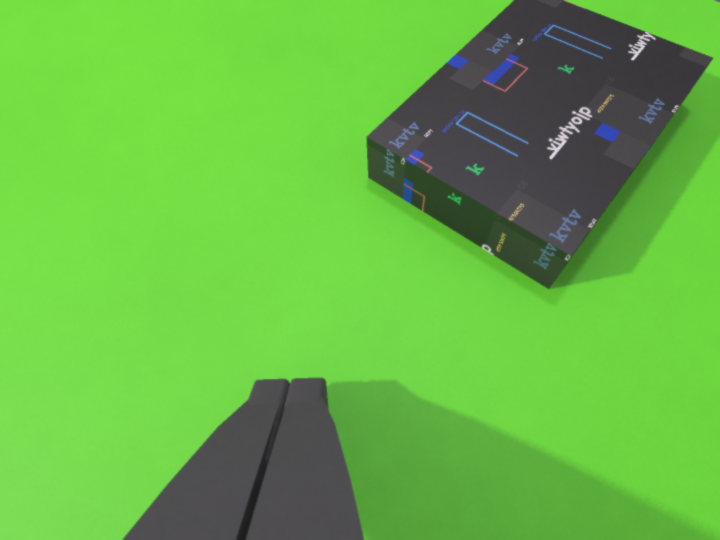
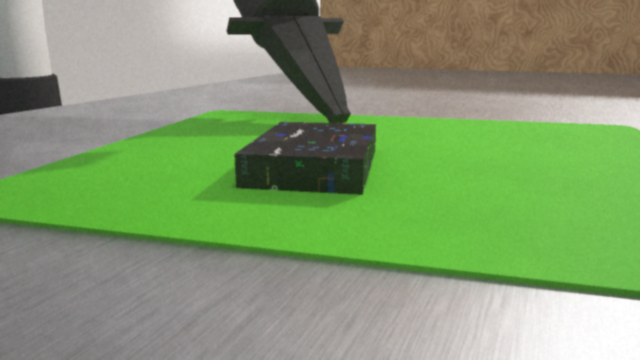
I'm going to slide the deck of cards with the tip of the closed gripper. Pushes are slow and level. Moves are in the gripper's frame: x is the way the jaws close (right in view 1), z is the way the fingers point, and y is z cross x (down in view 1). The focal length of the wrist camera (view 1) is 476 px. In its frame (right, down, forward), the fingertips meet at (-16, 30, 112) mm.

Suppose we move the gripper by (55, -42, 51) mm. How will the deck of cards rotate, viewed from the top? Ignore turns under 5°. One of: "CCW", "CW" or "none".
none

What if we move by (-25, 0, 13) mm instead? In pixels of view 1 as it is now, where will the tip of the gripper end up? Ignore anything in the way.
(205, 370)

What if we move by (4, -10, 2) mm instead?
(308, 357)

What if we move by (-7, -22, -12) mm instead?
(238, 344)
